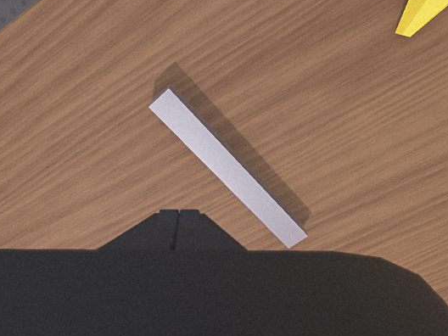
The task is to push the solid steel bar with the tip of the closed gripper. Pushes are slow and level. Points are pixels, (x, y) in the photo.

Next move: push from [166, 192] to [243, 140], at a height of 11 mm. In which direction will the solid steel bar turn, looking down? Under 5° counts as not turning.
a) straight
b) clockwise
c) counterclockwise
b
